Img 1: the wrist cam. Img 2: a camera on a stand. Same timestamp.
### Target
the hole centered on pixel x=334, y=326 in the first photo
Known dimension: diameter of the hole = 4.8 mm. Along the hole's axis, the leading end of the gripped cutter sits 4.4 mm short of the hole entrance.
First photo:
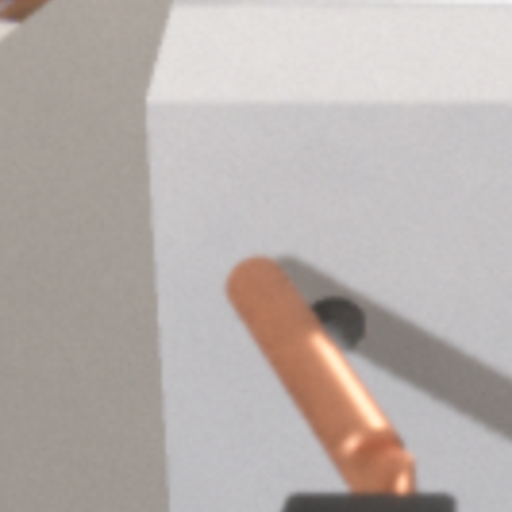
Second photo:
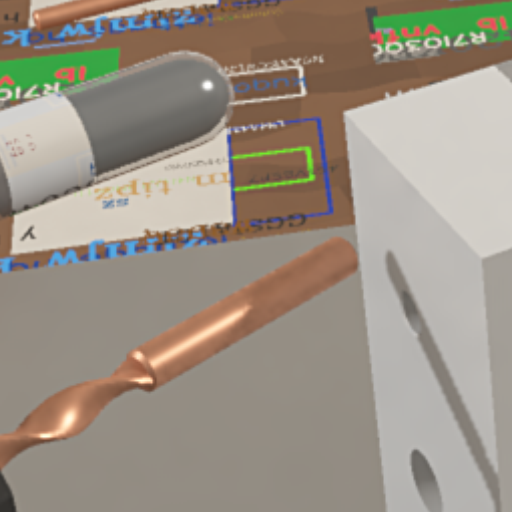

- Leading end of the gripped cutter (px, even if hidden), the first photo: (253, 282)
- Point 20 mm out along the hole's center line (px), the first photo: (319, 471)
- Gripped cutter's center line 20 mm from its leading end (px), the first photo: (335, 403)
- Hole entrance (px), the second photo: (409, 313)
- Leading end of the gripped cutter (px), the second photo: (346, 254)
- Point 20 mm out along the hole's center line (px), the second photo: (235, 376)
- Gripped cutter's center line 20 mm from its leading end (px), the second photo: (202, 336)
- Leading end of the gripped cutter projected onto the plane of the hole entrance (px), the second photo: (383, 241)
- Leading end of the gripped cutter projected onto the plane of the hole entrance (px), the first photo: (258, 253)
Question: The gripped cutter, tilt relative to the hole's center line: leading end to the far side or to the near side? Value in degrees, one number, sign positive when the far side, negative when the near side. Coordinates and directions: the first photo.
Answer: 6
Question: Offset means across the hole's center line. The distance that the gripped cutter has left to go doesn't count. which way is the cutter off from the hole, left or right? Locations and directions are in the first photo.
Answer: left
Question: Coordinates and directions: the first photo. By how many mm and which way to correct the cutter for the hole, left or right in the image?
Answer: 6.4 mm right
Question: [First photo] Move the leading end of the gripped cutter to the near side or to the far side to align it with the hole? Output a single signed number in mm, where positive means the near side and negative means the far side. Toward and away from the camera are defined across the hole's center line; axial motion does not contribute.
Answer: -5.4
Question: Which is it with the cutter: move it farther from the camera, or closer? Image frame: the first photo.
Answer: Move it farther from the camera, 5.4 mm.
